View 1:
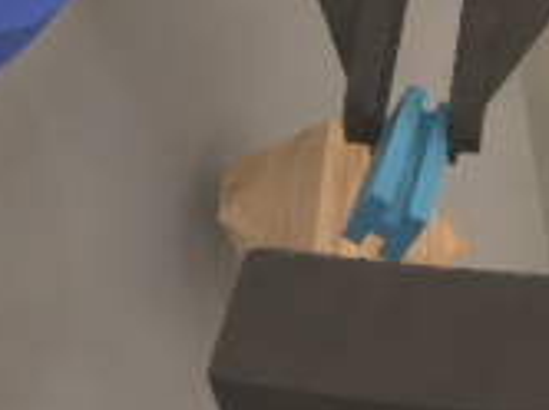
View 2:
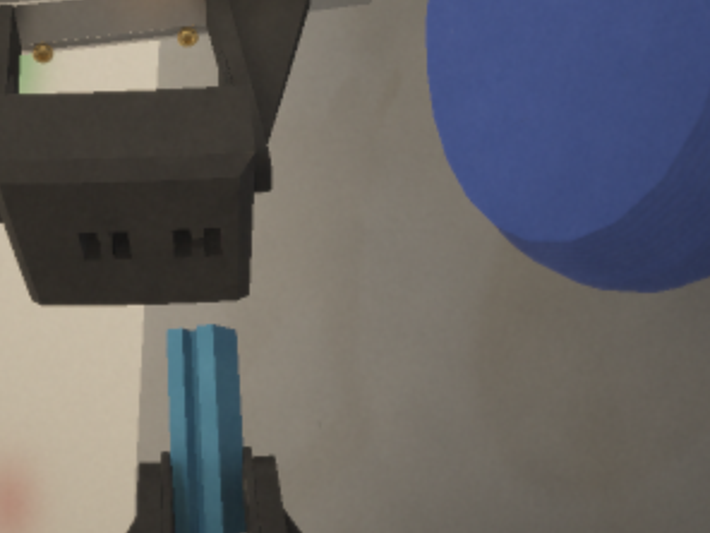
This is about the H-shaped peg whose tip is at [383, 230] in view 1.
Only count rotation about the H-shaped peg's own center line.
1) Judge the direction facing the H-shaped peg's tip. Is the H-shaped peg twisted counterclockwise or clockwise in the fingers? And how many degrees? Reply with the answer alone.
29° clockwise
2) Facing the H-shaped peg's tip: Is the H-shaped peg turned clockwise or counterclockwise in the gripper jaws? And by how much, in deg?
29° clockwise
